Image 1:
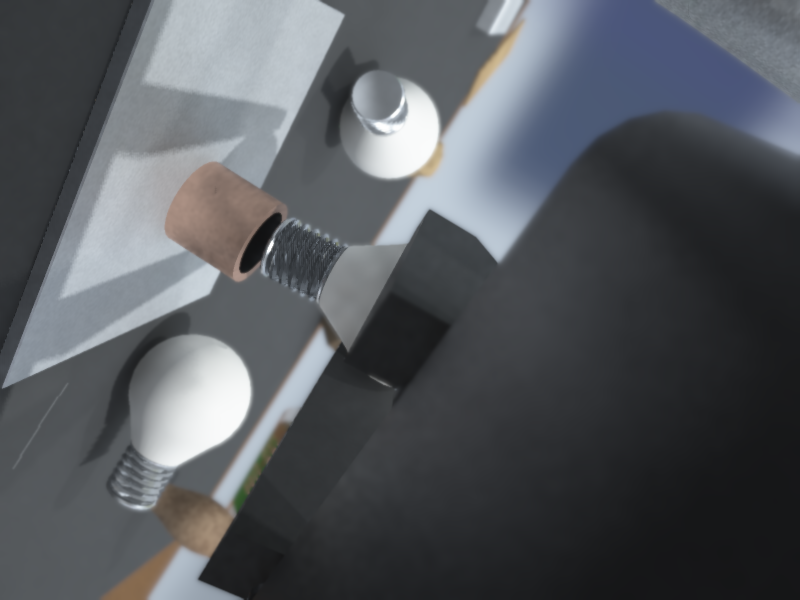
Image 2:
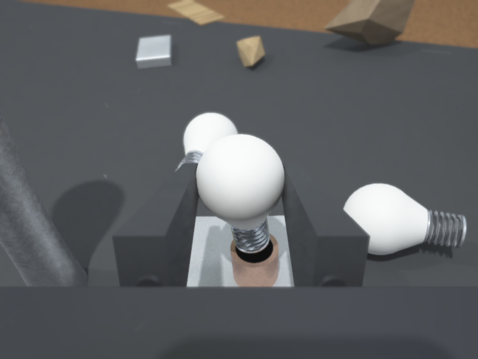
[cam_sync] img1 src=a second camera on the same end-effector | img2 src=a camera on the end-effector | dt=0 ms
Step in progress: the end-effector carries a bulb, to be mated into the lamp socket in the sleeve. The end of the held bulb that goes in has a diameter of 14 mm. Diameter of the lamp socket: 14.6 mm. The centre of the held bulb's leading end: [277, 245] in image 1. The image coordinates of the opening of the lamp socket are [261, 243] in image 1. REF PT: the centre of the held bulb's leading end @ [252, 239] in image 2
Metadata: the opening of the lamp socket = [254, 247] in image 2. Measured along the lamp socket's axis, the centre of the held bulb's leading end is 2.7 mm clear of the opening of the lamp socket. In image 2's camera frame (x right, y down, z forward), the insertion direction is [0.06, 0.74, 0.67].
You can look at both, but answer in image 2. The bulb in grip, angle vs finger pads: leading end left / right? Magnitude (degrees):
Right, 8 degrees
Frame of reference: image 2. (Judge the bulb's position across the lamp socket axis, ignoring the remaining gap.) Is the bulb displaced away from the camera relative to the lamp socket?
Yes
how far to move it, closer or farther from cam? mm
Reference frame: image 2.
closer, 1.8 mm
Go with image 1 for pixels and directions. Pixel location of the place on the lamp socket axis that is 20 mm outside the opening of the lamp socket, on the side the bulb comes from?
[343, 295]
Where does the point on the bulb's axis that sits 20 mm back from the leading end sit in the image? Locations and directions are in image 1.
[362, 290]
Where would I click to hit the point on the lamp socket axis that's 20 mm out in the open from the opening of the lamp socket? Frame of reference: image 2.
[252, 211]
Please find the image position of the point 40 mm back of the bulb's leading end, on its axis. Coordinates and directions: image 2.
[236, 159]
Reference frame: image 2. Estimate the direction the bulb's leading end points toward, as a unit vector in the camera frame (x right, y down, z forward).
[0.15, 0.74, 0.66]
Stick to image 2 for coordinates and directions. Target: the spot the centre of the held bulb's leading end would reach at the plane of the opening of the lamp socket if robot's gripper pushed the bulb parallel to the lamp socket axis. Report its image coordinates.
[252, 243]
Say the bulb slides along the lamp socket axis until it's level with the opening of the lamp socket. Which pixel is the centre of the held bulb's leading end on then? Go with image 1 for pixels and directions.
[266, 238]
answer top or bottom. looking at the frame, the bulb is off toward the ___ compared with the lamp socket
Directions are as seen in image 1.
top
